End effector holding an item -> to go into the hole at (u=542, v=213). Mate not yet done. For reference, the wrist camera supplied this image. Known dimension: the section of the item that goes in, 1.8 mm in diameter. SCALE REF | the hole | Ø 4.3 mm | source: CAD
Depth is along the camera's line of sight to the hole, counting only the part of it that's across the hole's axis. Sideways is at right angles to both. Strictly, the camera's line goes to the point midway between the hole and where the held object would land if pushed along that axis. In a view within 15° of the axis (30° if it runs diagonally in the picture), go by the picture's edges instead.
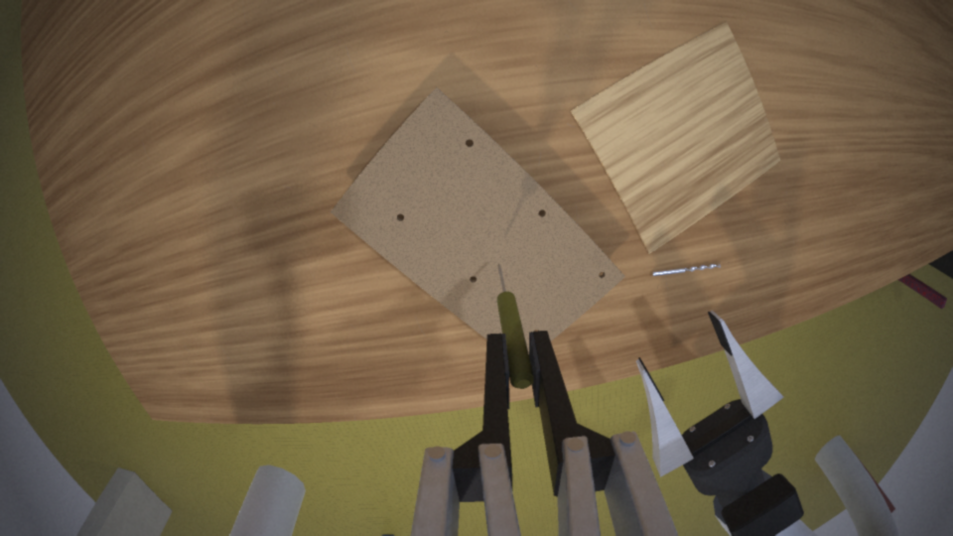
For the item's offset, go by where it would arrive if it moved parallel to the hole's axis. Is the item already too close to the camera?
No

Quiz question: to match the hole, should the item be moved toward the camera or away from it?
Toward it

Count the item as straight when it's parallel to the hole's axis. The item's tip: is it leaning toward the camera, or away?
toward

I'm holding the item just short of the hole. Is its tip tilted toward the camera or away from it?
Toward the camera.

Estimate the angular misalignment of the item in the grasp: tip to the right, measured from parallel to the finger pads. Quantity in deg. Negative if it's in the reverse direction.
-3
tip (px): (498, 263)
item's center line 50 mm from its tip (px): (509, 317)
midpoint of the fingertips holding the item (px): (517, 351)
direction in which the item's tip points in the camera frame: [-0.07, -0.49, 0.87]
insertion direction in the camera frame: [-0.04, -0.40, 0.92]
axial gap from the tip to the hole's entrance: 13 mm
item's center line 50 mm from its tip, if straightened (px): (506, 308)
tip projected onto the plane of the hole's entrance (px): (497, 255)
